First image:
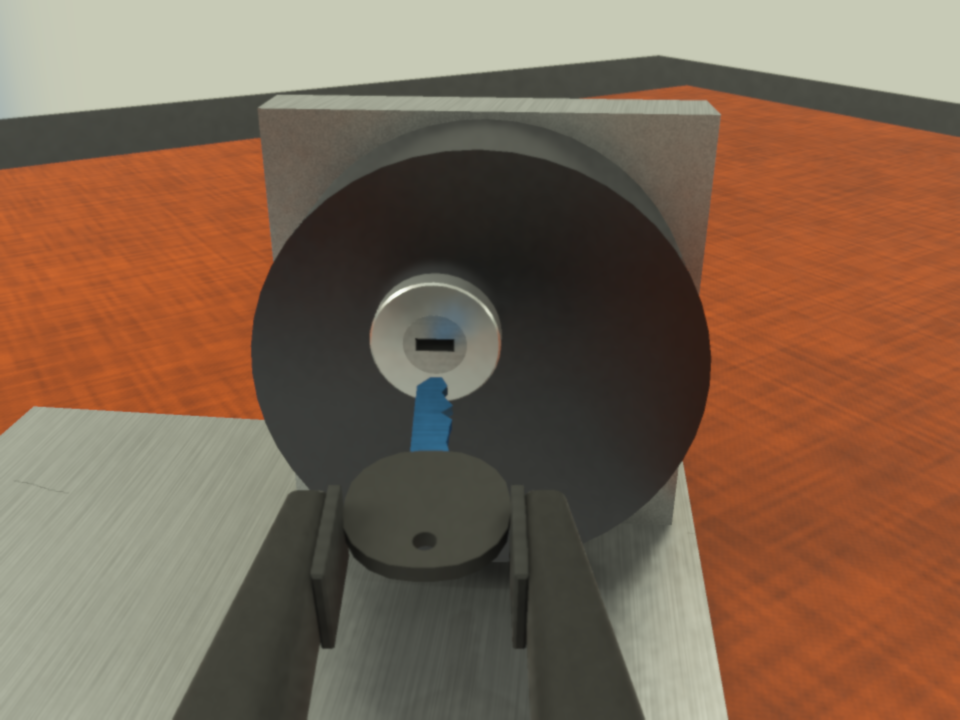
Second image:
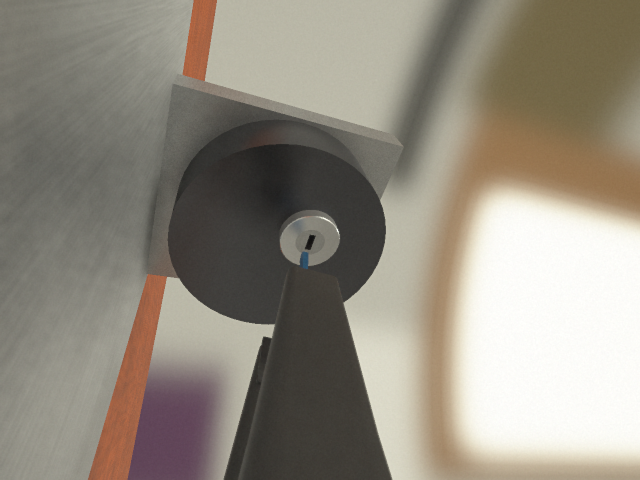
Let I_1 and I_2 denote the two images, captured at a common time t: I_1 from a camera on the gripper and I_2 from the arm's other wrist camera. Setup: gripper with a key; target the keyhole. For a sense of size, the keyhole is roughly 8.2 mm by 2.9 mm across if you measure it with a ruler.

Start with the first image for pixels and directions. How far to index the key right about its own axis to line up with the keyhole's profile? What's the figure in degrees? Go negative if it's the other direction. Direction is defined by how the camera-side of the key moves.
0
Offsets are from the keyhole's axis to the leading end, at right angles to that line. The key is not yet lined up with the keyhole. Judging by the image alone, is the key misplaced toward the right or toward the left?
Toward the right
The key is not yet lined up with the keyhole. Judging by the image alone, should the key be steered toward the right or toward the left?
Toward the left
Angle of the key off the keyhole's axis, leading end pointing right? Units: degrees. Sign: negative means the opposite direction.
-5
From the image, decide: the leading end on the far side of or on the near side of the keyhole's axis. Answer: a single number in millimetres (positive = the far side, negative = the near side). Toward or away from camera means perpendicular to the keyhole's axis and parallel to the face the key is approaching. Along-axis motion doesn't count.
3.5
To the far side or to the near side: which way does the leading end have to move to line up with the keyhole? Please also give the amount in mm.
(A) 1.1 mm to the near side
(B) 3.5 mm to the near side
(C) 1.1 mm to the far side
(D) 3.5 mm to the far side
B
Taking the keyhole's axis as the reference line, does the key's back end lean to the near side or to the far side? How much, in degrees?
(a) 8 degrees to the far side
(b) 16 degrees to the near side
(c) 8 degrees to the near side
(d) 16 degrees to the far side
a
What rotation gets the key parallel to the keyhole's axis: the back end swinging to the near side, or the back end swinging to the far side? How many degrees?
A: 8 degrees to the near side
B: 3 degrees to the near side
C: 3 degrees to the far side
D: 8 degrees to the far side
A
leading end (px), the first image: [436, 381]
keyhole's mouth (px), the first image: [434, 344]
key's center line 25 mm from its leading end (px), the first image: [430, 463]
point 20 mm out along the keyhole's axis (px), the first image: [424, 389]
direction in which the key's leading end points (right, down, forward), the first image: [0.00, -0.57, 0.82]
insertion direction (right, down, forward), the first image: [0.05, -0.44, 0.90]
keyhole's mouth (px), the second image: [310, 242]
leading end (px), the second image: [303, 254]
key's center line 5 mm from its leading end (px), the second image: [303, 261]
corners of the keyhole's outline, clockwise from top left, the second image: [309, 234], [315, 235], [310, 250], [304, 249]
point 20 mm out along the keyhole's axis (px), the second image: [316, 269]
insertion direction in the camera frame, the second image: [-0.16, -0.56, 0.82]
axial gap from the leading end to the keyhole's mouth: 8.9 mm
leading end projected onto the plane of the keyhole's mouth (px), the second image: [301, 242]
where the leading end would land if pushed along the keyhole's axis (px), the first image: [440, 361]
